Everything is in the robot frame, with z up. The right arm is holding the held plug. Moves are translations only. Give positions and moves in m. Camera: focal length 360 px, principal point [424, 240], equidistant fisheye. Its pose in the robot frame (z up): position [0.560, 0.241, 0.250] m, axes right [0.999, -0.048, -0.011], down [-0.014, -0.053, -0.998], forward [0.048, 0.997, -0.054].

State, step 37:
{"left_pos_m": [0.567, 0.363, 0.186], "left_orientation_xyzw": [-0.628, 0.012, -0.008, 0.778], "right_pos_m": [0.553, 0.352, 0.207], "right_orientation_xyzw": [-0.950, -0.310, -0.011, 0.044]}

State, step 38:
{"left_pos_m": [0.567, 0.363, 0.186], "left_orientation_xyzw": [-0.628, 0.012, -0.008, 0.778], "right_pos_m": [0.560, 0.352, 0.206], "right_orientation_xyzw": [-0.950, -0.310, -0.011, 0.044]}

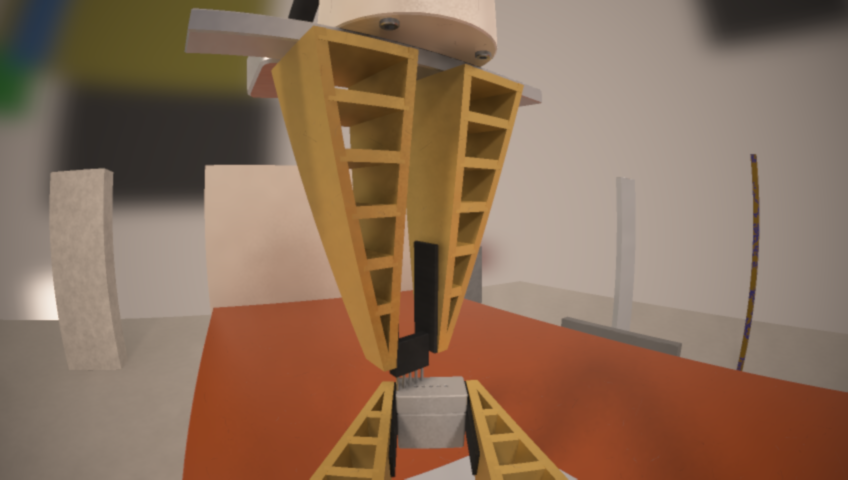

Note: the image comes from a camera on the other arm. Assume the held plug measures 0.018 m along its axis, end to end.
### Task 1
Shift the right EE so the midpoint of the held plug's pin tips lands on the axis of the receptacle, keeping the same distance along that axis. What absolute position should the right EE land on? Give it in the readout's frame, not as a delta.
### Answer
[0.567, 0.352, 0.206]
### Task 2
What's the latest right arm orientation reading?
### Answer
[-0.950, -0.310, -0.011, 0.044]
